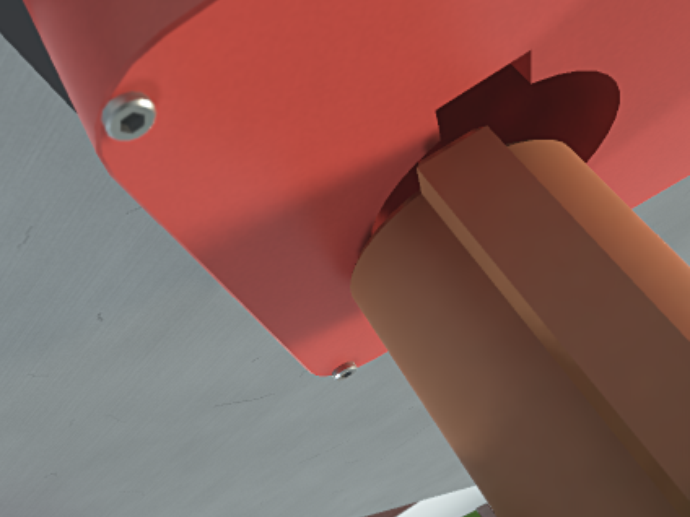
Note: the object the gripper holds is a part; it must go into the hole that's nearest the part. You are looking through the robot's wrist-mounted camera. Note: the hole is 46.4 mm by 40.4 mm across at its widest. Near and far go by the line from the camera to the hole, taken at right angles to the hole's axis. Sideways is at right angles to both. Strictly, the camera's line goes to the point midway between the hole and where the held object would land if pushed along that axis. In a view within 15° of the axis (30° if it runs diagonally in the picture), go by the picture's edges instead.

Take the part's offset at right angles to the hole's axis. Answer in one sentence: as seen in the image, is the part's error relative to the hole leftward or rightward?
Its error is leftward.
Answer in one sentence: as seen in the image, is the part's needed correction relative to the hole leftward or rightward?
Its needed correction is rightward.
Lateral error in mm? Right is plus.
-8 mm
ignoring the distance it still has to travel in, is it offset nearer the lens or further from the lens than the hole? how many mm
further from the lens, 3 mm
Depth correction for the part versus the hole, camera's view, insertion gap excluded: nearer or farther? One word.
nearer
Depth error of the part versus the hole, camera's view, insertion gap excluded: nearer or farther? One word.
farther
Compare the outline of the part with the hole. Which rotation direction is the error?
Clockwise
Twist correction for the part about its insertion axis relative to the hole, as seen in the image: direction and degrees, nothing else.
counterclockwise 2.5°
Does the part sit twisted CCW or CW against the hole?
It sits twisted 2.5° CW.
